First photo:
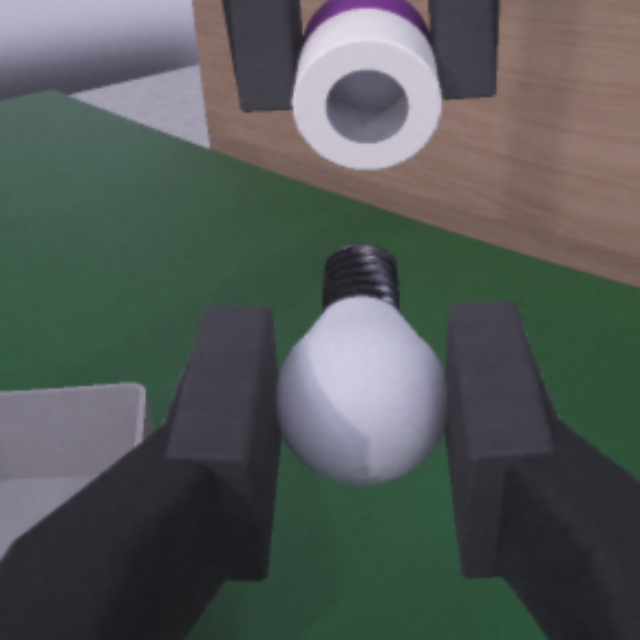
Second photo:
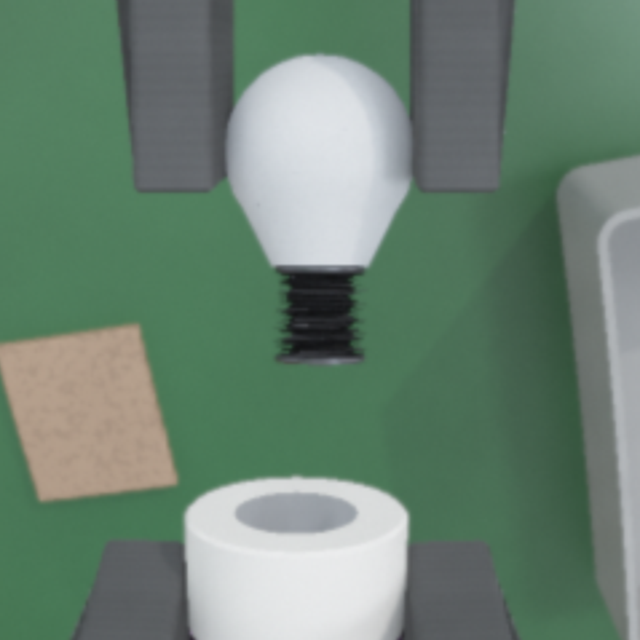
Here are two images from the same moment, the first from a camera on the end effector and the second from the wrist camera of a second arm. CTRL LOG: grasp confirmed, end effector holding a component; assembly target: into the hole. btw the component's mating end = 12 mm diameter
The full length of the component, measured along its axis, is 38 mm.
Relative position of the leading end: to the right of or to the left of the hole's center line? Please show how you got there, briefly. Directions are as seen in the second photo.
Leading end at (319, 361), hole at (296, 512)
Gap along the axis ≈ 11.6 mm
Pushed straight in, it lands at (319, 450)
Its miss has a component of 23.4 px to the right
Scale that way ≈ 8.56 px/mm
Offset = 23.4 / 8.56 = 2.7 mm
=> Right

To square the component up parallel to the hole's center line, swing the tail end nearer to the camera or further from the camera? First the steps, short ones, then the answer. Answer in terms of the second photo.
If it were straight, the component would be seen about 77° from end-on
It's seen about 86° from end-on
Its tail end leans 86 - 77 = 9° further from the camera, so its leading end points nearer to the camera
=> Nearer

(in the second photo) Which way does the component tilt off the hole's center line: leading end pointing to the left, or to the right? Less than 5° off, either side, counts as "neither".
neither

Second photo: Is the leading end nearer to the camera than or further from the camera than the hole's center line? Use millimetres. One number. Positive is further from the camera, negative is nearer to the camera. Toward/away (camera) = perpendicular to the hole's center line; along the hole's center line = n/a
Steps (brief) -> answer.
The second photo: leading end at (319, 361), hole at (296, 512)
The first photo: leading end at (360, 267), hole at (367, 107)
Let g be the gap along the axis, d the offset away from the second photo's camera, and s the offset to the right in the second photo
s ≈ 2.7 mm
In the second photo it looks 18.8 mm out along the axis: 0.94 g + 0.35 d = 18.8
In the first photo it looks 25.6 mm out along the axis: 0.45 g + 0.89 d + 0.06 s = 25.6
Solving: g = 11.5 mm, d = 22.8 mm
=> 22.8

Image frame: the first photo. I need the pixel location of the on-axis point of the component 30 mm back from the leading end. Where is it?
(362, 421)

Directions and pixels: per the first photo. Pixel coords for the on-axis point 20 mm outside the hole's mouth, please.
(367, 172)

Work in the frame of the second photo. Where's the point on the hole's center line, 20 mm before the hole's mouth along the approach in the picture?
(295, 330)

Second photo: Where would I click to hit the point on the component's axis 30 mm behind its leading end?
(319, 123)

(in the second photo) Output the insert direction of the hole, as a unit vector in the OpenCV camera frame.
[0.00, 1.00, 0.04]

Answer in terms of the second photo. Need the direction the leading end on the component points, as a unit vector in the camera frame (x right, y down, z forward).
[0.00, 0.99, -0.11]

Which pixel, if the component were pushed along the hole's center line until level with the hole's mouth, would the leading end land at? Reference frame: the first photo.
(360, 226)
